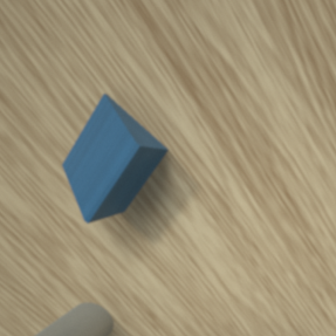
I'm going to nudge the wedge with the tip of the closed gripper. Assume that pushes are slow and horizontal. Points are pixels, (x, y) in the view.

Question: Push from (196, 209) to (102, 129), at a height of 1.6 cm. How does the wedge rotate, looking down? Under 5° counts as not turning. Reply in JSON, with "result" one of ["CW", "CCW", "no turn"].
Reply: {"result": "CCW"}
